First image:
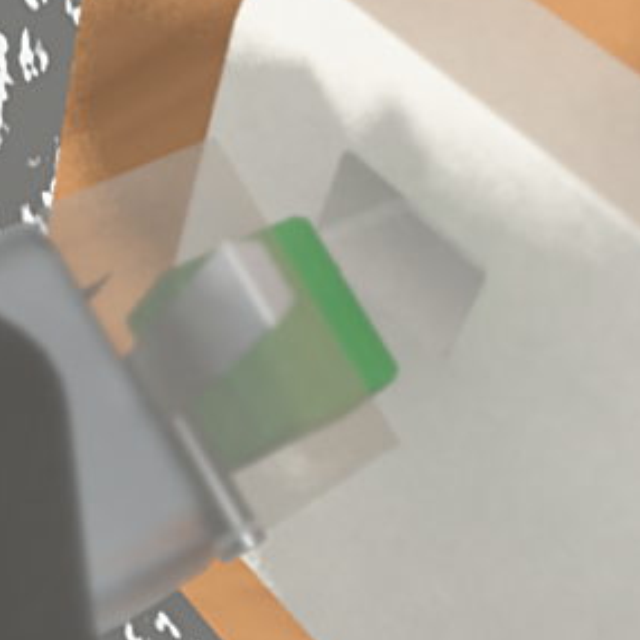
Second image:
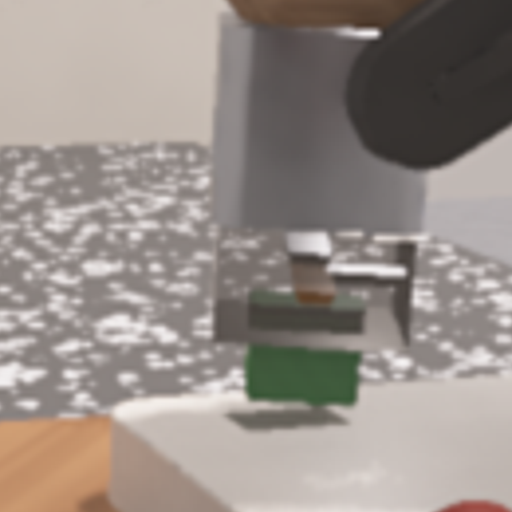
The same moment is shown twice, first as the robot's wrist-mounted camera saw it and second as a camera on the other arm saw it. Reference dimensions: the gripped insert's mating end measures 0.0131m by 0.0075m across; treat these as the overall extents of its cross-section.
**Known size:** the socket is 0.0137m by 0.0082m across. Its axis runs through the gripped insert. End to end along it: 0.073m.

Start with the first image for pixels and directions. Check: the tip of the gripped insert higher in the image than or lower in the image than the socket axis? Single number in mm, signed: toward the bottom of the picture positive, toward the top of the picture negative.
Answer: 2.0

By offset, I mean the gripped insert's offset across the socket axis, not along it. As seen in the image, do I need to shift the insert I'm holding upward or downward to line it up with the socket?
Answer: upward

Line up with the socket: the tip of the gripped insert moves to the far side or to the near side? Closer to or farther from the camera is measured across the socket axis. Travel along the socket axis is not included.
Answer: near side

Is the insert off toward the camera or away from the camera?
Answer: away from the camera

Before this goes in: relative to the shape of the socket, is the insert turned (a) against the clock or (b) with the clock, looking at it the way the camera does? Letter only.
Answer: b

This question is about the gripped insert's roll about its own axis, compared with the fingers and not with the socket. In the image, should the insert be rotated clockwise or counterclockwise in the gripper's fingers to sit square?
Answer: counterclockwise

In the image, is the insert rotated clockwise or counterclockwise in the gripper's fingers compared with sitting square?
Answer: clockwise
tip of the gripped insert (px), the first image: (325, 316)
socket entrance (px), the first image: (394, 253)
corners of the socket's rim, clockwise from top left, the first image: (344, 144), (490, 269), (444, 362), (311, 240)
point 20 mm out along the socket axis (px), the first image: (153, 359)
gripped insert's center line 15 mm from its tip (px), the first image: (151, 398)
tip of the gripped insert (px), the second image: (299, 396)
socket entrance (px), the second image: (286, 418)
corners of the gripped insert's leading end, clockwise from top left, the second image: (245, 384), (351, 390), (355, 407), (247, 401)
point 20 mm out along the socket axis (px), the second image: (295, 253)
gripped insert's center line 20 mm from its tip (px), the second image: (311, 227)
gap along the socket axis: 4.0 mm
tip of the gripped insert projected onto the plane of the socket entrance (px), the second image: (297, 428)
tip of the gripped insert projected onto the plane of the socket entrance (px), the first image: (369, 296)

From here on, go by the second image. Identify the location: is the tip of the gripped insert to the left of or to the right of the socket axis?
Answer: right

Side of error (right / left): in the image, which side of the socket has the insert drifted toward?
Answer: Right
